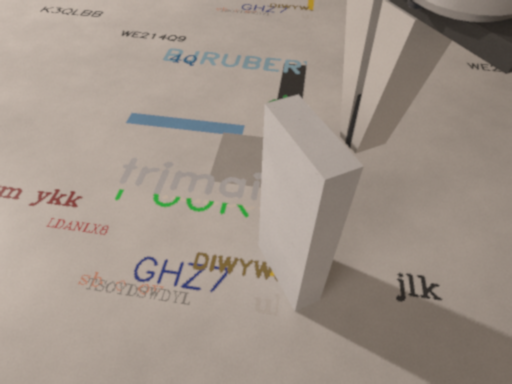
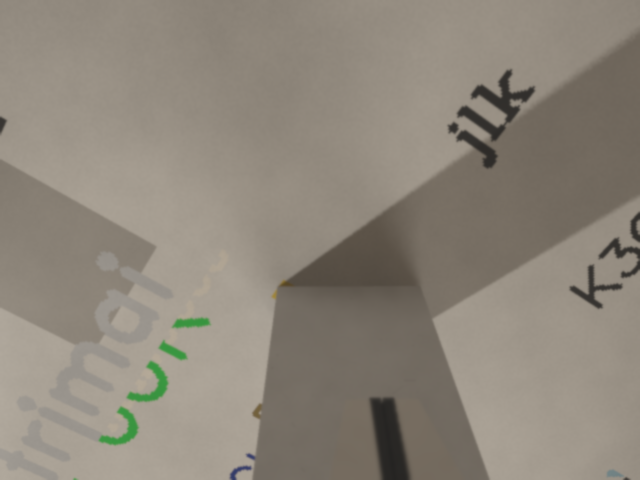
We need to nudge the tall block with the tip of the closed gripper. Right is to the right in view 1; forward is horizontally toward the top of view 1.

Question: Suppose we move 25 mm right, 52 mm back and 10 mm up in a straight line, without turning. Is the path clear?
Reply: Yes
